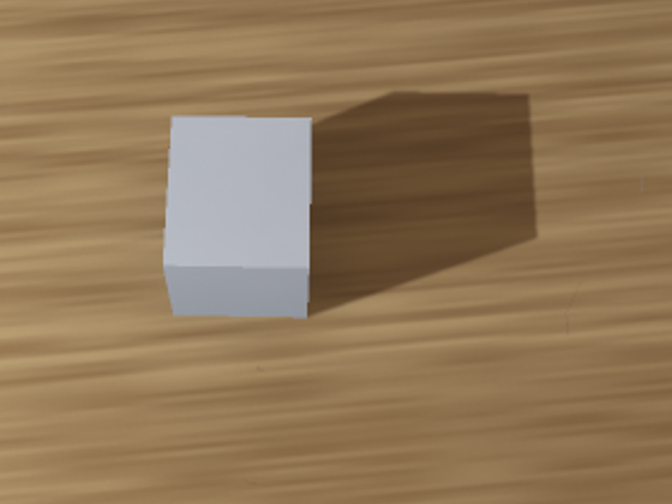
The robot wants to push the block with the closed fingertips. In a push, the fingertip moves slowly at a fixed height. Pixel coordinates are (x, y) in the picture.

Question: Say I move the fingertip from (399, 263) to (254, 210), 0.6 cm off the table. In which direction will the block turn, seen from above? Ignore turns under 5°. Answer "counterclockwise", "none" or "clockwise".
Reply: counterclockwise
